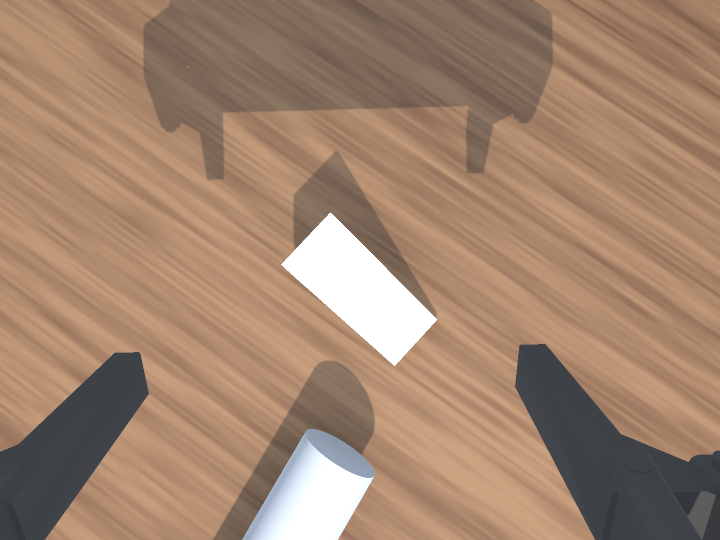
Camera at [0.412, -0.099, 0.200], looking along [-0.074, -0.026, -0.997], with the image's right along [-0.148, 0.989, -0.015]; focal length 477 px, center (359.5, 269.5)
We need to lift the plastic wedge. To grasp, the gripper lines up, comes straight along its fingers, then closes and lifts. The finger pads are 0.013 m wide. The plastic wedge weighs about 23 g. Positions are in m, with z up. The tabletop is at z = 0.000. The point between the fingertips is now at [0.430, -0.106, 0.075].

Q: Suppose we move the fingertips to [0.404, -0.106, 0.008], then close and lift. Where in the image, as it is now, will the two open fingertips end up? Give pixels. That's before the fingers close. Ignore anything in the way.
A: [235, 287] and [475, 282]

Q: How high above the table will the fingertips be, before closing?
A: 0.008 m

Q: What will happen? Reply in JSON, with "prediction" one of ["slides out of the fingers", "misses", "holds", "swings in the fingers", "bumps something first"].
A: {"prediction": "holds"}
